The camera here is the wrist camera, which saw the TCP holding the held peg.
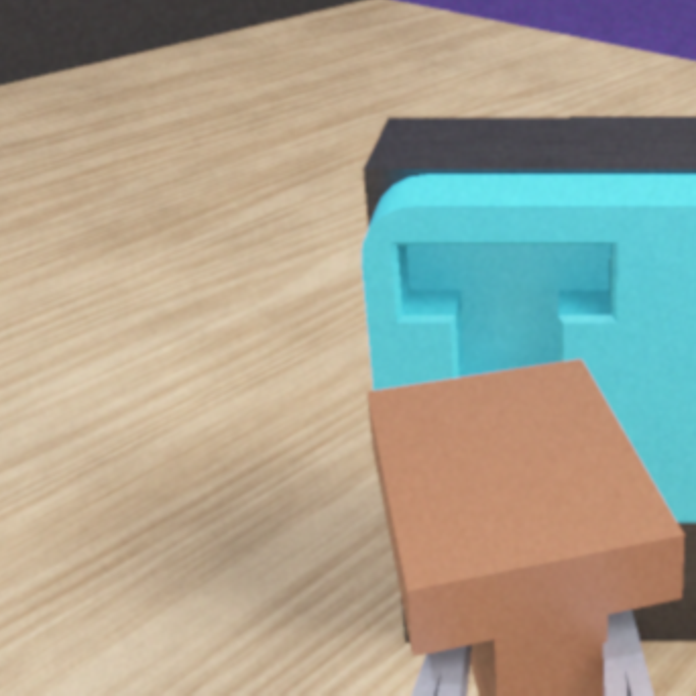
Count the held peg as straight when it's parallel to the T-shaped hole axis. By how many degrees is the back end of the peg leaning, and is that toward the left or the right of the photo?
16°, toward the right.

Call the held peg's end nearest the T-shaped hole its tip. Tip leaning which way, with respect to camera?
Away from the camera.

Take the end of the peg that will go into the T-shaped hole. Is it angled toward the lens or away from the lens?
Away from the lens

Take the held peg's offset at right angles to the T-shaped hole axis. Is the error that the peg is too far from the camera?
Yes

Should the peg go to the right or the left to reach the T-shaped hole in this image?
The right
